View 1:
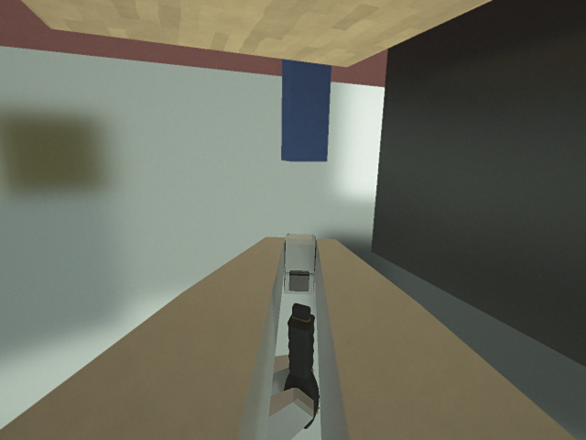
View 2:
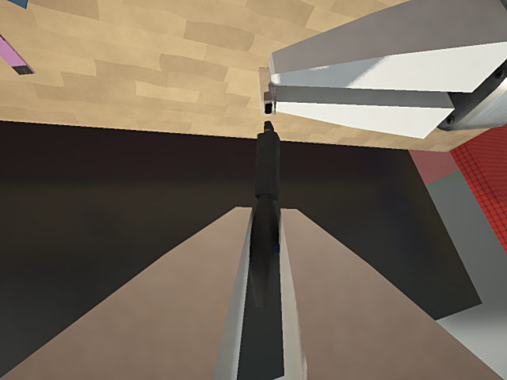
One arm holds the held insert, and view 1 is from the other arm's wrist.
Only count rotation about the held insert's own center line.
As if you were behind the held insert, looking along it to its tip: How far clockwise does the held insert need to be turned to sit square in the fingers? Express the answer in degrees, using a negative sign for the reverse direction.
18

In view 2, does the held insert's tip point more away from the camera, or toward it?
away
